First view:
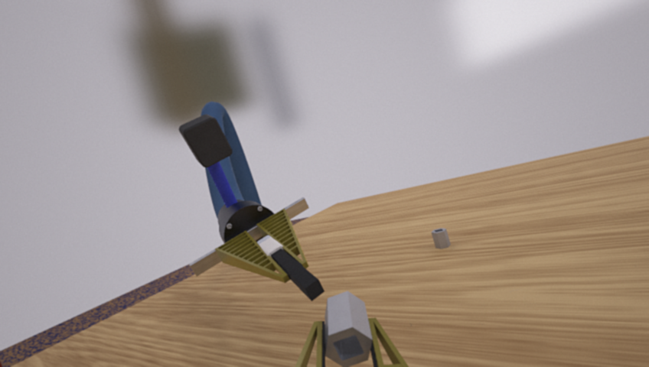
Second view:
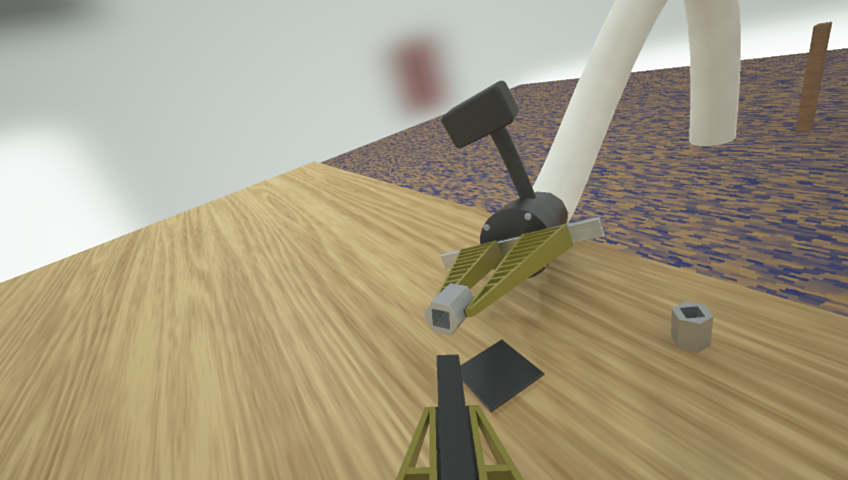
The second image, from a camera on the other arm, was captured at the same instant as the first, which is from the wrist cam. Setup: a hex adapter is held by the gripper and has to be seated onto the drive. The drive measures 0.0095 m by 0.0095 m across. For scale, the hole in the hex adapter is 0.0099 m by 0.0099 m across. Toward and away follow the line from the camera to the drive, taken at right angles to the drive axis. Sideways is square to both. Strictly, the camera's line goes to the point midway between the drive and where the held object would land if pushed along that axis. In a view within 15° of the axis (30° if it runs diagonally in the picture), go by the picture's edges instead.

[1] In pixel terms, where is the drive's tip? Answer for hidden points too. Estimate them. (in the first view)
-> [314, 290]
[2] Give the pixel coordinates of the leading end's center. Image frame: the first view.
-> [344, 308]
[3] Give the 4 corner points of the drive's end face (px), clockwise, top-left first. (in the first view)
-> [304, 288], [318, 278], [324, 291], [311, 301]
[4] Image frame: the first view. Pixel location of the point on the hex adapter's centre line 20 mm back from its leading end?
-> [347, 342]
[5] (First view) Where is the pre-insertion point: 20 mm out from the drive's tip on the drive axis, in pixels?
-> [331, 305]
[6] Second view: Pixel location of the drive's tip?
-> [448, 364]
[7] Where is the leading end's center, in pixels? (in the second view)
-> [440, 319]
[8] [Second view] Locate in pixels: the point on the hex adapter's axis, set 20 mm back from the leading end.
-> [457, 301]
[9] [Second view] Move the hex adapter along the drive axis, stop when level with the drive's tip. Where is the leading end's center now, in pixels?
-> [443, 357]
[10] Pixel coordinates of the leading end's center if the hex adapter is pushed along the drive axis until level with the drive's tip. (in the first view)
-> [315, 283]
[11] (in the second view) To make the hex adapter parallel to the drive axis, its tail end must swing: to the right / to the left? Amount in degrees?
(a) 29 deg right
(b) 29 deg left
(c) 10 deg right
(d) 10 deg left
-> b
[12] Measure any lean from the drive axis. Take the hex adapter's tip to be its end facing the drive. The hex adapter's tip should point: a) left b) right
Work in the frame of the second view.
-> b
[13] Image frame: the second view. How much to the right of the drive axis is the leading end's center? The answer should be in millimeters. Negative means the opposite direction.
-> -1.7
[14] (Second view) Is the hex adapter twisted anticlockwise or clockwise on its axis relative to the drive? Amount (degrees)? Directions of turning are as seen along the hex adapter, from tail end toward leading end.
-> clockwise, 1 deg
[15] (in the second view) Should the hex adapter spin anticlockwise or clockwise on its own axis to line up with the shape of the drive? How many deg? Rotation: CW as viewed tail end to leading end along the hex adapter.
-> anticlockwise, 1 deg
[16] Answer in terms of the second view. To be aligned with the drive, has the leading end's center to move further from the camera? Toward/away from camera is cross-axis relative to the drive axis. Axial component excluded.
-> yes
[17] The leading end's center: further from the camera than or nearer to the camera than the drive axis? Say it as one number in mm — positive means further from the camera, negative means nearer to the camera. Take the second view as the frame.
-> -3.7
